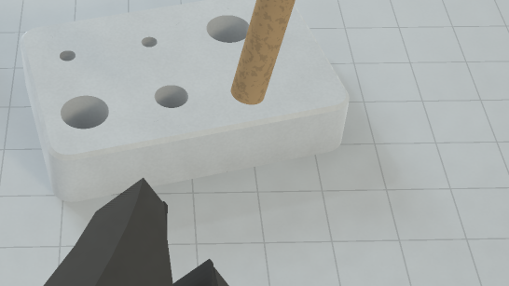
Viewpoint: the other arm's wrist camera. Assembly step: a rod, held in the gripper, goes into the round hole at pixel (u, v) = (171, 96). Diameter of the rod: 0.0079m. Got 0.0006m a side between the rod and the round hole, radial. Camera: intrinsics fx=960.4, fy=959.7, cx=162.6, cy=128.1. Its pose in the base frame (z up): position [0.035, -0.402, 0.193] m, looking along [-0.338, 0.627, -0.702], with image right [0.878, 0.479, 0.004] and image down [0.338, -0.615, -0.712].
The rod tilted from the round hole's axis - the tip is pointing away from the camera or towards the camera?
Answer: Towards
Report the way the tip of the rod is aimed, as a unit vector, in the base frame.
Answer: [-0.13, -0.10, -0.99]
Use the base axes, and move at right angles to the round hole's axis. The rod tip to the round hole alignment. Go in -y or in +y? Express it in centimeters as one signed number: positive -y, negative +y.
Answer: -1.55
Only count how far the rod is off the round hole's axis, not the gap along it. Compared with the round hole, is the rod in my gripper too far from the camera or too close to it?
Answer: It's too close to the camera.
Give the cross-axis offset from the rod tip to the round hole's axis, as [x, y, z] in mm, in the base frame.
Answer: [-28.0, 15.5, 0.0]
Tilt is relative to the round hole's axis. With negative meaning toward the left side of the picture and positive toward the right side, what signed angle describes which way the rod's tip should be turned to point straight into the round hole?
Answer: +9°
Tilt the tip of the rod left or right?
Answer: Right
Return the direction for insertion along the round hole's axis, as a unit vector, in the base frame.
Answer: [0.00, 0.00, -1.00]
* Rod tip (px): [247, 93]
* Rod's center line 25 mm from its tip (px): [274, 5]
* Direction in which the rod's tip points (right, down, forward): [-0.17, 0.72, 0.67]
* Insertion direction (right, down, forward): [0.00, 0.71, 0.70]
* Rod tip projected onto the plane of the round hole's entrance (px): [240, 169]
